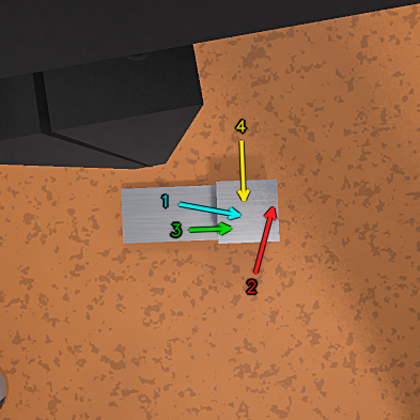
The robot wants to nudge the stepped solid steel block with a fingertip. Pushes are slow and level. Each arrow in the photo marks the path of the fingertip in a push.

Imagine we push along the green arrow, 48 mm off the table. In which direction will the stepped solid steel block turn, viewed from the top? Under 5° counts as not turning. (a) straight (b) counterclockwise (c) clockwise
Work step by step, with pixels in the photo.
The push goes from (190, 229) to (229, 228).
In the photo, it goes mostly right.
The center of mass is at (222, 212).
The push's line passes below the center of mass.
Pushing right, below the center of mass, turns it counterclockwise.
Answer: b
